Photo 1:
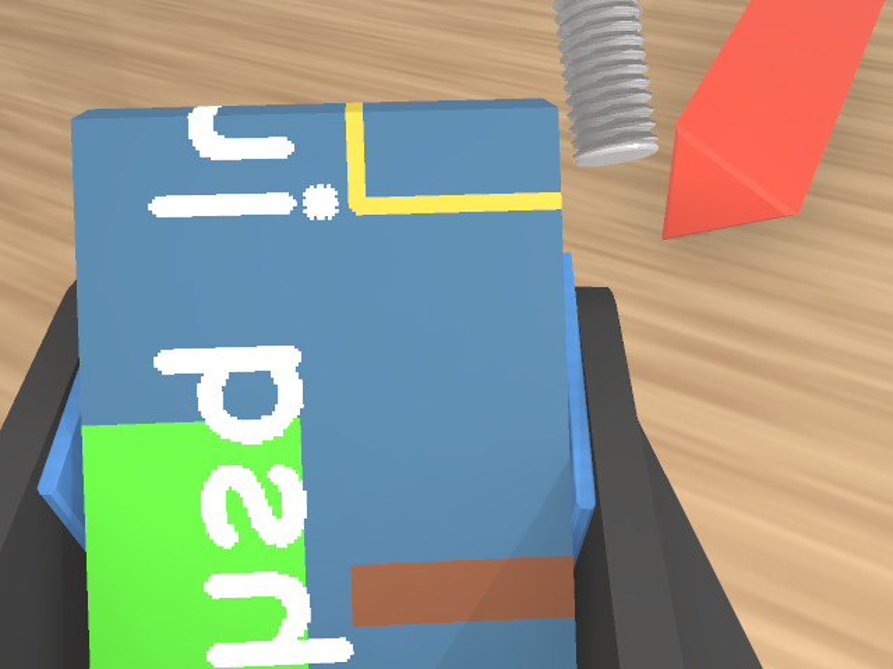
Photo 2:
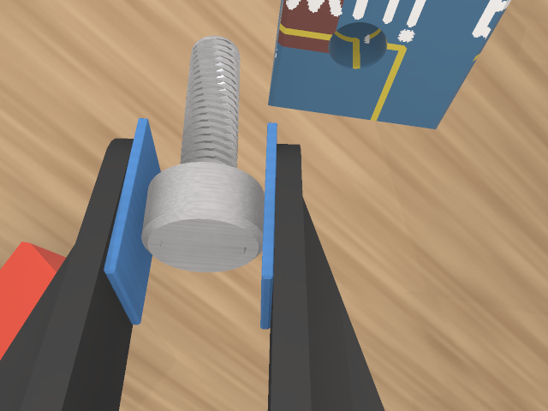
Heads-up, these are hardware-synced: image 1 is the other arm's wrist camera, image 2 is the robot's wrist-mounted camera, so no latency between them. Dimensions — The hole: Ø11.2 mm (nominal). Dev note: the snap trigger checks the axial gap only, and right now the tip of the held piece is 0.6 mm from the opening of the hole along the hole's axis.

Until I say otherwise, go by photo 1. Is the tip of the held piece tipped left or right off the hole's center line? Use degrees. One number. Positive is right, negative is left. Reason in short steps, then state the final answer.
Tip at [616, 158]
10 mm back along its center line: [605, 71]
If it were straight, that would be at [613, 71]
The difference has a component of 8.6 px left
At about 8.84 px/mm, that's 8.6 / 8.84 = 1.0 mm
Its rear end leans asin(1.0 / 10) = 6° that way, so its tip points right
So: 6
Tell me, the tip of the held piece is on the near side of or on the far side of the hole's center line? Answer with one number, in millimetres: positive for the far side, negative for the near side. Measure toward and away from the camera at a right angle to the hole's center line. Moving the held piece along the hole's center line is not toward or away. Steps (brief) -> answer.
Photo 1: tip at [616, 158], hole at [377, 157]
Photo 2: tip at [215, 54], hole at [357, 46]
Let g be the gap along the axis, d the offset away from photo 1's camera, and s the offset to the right in photo 1
s ≈ 26.2 mm
In photo 1 it looks -0.6 mm out along the axis: 0.98 g - 0.21 d + 0.03 s = -0.6
In photo 2 it looks 0.1 mm out along the axis: 0.65 g + 0.71 d - 0.27 s = 0.1
Solving: g = 0.6 mm, d = 9.5 mm
So: 9.5
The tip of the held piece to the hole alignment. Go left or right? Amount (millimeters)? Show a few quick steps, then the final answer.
Tip at [616, 158], hole at [377, 157]
Gap along the axis ≈ 0.6 mm
Pushed straight in, it lands at [616, 163]
Its miss has a component of 237.9 px right
Scale that way ≈ 9.07 px/mm
Offset = 237.9 / 9.07 = 26.2 mm
So: Left, 26.2 mm
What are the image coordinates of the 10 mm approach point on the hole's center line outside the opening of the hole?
[374, 63]
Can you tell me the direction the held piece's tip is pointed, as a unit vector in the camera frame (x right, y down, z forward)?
[0.13, 0.99, 0.04]
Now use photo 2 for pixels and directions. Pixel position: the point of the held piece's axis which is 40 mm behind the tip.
[205, 225]
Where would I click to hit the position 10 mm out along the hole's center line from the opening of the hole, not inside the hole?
[357, 83]
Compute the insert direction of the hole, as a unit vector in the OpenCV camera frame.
[0.09, -0.84, 0.53]
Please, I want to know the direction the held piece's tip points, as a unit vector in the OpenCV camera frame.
[-0.01, -0.84, 0.55]
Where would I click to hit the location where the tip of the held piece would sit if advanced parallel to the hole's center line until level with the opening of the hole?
[216, 52]
